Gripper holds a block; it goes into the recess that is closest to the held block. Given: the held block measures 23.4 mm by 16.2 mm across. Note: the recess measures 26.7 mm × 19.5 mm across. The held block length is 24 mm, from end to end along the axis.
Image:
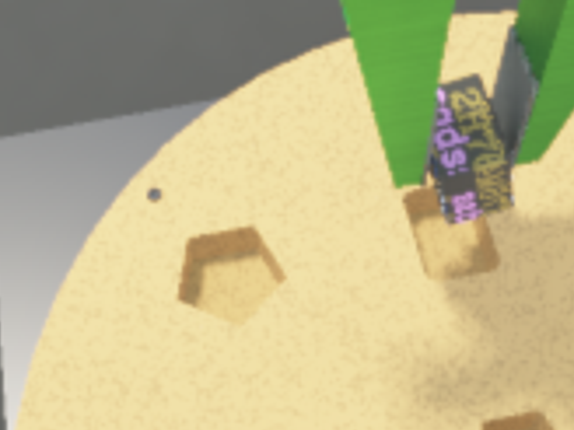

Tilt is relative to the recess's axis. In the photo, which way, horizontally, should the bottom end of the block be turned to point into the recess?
Left
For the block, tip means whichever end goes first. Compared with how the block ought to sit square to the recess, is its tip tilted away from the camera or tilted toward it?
Away from the camera
